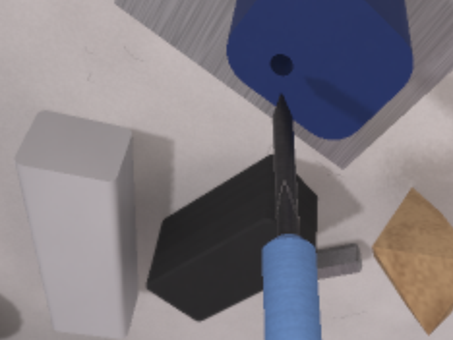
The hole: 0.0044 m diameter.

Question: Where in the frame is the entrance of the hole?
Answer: (281, 65)
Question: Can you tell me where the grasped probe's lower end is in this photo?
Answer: (281, 94)
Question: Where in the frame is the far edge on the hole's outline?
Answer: (280, 75)
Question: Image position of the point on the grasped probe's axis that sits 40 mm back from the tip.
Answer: (290, 284)
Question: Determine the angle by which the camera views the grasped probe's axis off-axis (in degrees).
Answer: 46.1°
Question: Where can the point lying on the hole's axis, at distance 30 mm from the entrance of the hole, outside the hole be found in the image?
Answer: (271, 162)
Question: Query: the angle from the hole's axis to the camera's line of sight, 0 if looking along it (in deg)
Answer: 29.6°
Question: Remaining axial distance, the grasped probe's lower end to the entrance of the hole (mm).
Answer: 8.1 mm
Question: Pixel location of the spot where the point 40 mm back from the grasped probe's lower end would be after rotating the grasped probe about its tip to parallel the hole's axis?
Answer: (266, 246)
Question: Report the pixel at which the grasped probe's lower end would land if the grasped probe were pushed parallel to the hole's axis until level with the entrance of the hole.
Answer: (283, 71)
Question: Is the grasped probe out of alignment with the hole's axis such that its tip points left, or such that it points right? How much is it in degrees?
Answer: Left, 6.5°
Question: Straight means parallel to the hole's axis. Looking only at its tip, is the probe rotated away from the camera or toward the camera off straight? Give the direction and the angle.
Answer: Toward the camera, 13.8°
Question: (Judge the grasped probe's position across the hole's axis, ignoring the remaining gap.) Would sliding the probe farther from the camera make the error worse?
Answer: Yes
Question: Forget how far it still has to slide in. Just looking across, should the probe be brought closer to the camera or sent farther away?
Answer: closer
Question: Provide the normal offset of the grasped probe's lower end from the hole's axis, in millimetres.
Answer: 1.3 mm
